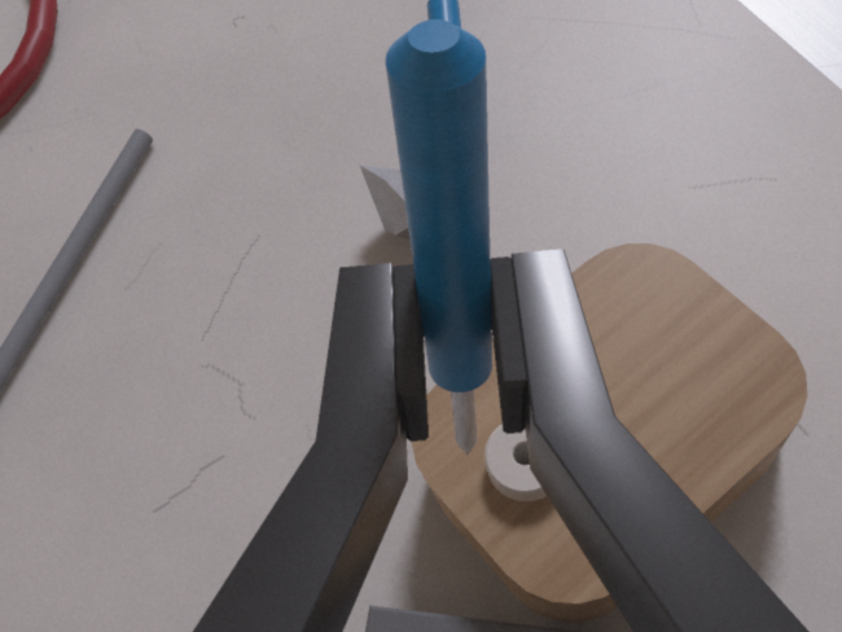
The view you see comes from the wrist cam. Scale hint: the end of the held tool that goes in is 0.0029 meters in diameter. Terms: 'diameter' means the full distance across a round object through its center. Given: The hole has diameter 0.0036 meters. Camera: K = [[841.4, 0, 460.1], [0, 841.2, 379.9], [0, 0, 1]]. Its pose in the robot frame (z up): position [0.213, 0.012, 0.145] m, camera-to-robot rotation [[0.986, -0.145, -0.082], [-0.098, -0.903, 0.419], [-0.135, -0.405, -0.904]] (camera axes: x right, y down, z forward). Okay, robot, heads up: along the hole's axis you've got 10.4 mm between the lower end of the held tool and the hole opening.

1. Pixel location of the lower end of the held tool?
[467, 453]

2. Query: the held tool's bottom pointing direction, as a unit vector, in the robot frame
[-0.10, -0.12, -0.99]

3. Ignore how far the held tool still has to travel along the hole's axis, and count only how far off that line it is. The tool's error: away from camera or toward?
Toward the camera.

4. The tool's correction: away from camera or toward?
Away from the camera.

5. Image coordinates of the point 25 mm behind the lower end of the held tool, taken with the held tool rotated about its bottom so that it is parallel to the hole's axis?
[439, 381]

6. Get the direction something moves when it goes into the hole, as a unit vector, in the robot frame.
[0.00, 0.00, -1.00]

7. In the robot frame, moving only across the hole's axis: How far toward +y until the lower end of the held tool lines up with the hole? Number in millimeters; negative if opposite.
2.4

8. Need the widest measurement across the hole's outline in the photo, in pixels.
24

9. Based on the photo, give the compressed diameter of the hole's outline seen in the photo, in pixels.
22

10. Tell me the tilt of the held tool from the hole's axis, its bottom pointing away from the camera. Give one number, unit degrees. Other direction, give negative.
-6

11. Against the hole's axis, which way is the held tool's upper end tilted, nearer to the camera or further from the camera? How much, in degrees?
6 degrees further

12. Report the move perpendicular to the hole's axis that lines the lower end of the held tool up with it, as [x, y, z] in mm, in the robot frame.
[7.7, 2.4, 0.0]

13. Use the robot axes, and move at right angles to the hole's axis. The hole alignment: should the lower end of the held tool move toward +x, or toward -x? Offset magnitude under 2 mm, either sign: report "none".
+x

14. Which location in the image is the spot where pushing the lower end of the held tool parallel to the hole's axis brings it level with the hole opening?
[476, 475]

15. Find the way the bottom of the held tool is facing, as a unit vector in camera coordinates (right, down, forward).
[0.04, 0.53, 0.85]

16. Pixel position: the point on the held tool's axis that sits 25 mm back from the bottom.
[459, 354]

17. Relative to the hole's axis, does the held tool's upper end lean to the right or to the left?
Right

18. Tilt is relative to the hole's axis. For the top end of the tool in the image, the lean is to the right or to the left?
right
